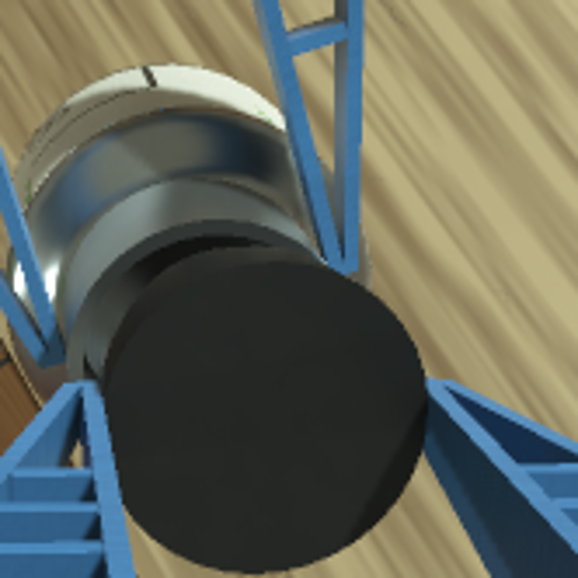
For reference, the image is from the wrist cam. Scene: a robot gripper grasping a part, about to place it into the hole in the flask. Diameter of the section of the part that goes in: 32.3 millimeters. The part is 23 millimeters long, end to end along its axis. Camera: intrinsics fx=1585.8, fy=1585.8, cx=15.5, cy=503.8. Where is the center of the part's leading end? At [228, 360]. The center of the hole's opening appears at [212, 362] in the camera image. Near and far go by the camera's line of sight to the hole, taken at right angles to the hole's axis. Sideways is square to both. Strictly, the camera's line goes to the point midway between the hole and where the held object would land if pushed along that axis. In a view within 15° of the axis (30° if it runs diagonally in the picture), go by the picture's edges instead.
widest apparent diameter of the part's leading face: 231 px
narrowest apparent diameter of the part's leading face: 214 px
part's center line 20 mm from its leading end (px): [259, 413]
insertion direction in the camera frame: [0.00, -0.39, 0.92]
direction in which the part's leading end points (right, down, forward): [-0.04, -0.37, 0.93]
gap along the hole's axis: 12.5 mm
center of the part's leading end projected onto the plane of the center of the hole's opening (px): [215, 329]
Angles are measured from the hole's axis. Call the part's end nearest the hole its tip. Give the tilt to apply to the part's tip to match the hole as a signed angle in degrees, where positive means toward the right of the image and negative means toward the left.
+2.8°
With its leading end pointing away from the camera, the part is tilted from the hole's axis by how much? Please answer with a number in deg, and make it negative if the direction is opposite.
0.8
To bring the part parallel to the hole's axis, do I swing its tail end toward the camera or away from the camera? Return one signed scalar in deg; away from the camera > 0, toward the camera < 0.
0.8
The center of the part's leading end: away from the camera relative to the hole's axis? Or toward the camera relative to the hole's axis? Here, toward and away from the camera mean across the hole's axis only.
toward
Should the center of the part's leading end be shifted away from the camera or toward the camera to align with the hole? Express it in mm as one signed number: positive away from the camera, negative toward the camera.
4.0
